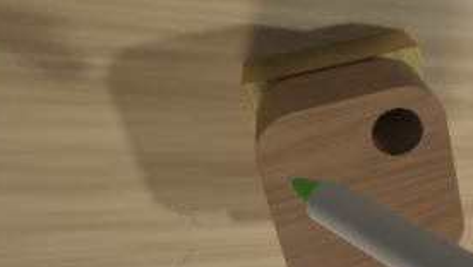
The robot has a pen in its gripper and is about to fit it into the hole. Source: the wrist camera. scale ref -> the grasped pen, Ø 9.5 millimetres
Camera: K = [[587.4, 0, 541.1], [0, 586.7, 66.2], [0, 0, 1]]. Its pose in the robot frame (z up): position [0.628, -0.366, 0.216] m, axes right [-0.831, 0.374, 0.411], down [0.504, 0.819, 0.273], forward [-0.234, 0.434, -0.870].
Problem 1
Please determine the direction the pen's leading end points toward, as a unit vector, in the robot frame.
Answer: [0.41, -0.19, -0.89]
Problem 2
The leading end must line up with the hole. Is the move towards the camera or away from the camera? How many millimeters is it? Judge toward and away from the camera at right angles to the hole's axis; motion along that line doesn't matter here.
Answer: away, 5 mm
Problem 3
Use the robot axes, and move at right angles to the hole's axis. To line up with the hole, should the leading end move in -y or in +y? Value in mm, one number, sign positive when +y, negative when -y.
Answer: 13
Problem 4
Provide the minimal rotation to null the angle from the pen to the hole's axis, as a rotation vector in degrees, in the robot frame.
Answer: [11, 25, 0]
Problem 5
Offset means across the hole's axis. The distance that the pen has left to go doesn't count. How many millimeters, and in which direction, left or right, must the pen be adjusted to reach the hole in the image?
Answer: 29 mm, right
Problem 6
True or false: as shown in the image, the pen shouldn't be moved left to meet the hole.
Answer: True
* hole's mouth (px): [397, 132]
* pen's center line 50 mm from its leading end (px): [425, 257]
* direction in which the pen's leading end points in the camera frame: [-0.78, -0.19, 0.60]
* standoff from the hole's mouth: 18 mm
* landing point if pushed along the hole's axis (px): [285, 148]
